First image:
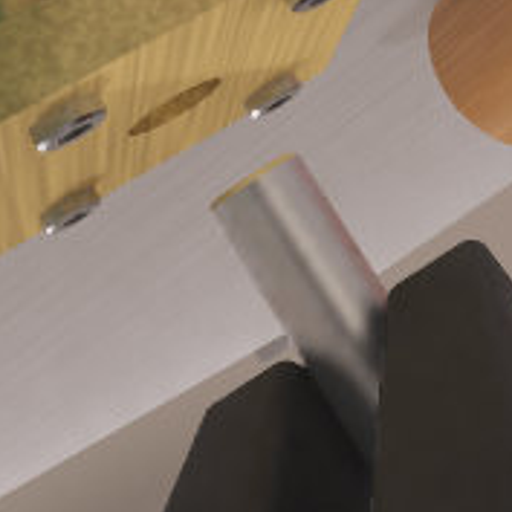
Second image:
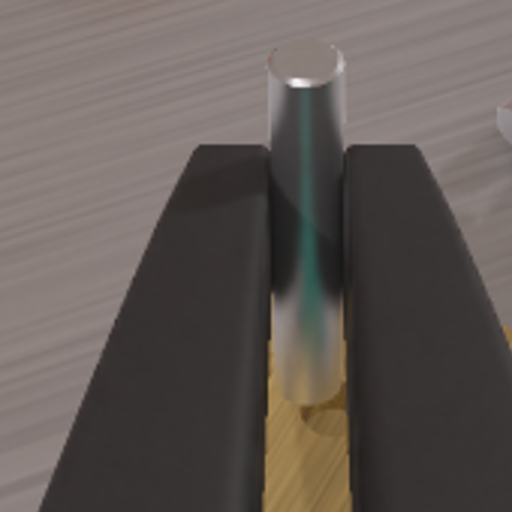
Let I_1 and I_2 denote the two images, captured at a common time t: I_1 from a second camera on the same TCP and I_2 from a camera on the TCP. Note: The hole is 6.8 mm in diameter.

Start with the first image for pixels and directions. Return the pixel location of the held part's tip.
(250, 177)
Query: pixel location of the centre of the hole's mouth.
(175, 107)
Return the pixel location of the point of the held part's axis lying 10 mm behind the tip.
(338, 316)
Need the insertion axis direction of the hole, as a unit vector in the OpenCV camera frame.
[-0.53, -0.82, 0.22]
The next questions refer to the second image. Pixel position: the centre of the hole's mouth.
(334, 408)
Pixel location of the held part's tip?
(308, 382)
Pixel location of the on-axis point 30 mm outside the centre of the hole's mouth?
(337, 195)
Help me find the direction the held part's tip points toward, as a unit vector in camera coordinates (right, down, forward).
[0.01, 0.86, 0.51]
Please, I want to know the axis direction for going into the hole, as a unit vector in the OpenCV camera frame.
[0.00, 0.81, 0.59]
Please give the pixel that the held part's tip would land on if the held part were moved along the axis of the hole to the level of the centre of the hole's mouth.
(308, 425)
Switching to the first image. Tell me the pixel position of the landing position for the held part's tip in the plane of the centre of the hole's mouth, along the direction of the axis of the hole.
(196, 85)
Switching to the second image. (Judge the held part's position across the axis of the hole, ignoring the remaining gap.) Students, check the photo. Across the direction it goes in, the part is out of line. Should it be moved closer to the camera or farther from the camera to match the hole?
Farther
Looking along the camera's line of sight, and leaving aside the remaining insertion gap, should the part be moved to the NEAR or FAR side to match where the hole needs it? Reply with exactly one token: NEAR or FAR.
FAR
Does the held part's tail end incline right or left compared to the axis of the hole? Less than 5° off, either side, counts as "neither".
neither
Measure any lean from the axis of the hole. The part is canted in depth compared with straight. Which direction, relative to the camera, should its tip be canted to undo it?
Away from the camera
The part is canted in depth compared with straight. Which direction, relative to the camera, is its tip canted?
Toward the camera
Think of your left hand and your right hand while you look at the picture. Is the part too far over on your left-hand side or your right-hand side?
It's too far over on the left-hand side.
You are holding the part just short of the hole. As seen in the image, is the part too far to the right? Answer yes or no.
No
